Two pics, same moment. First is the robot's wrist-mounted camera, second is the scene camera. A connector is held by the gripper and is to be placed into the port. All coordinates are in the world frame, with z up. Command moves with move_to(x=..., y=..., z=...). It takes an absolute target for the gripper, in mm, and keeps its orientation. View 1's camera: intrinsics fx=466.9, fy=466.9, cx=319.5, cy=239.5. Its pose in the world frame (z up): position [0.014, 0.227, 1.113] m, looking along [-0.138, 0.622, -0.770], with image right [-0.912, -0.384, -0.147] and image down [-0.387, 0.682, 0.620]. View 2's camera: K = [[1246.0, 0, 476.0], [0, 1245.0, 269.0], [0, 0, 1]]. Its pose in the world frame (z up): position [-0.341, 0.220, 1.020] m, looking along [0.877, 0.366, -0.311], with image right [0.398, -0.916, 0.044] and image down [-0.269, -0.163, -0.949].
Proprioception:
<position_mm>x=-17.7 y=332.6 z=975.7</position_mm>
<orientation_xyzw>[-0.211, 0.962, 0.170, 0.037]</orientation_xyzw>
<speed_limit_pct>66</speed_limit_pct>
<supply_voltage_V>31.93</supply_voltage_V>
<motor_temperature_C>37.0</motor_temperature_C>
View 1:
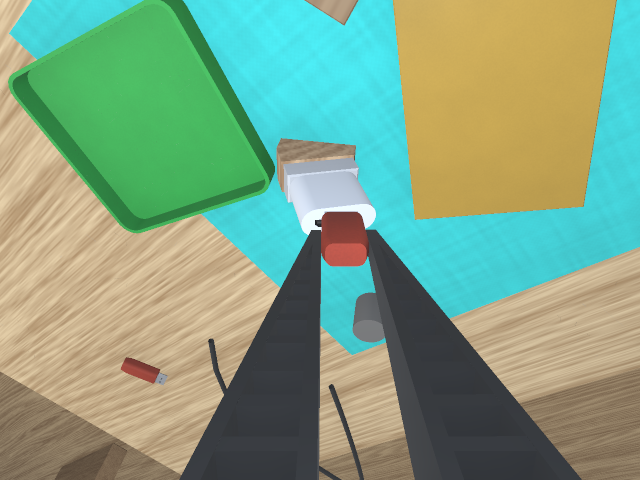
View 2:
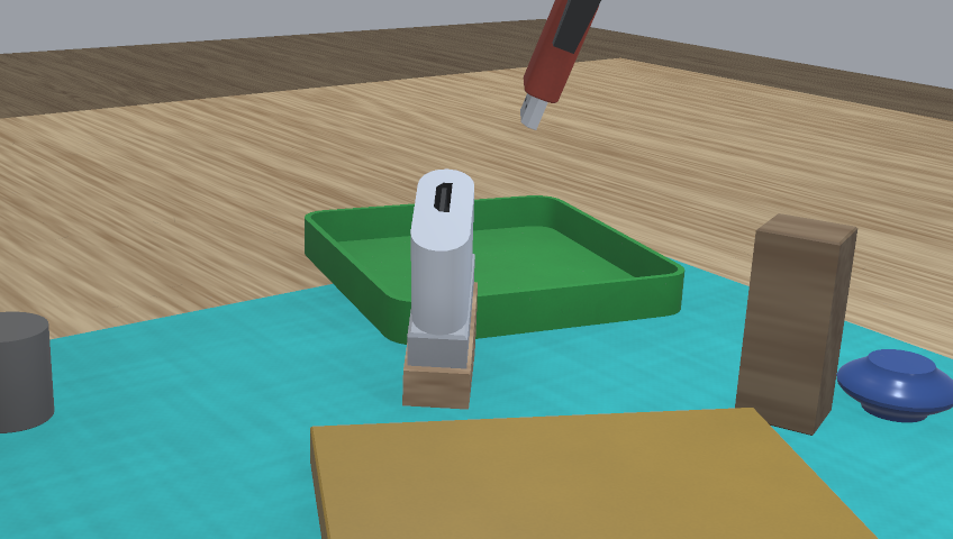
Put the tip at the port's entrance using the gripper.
move_to(x=-18.8, y=357.3, z=949.8)
